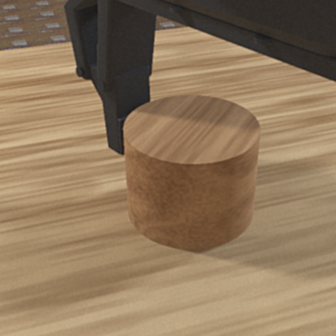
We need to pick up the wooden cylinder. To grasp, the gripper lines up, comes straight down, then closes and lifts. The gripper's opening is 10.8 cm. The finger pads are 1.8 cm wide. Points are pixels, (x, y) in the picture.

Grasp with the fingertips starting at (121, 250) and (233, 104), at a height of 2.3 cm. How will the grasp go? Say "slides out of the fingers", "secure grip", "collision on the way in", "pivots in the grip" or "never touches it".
secure grip
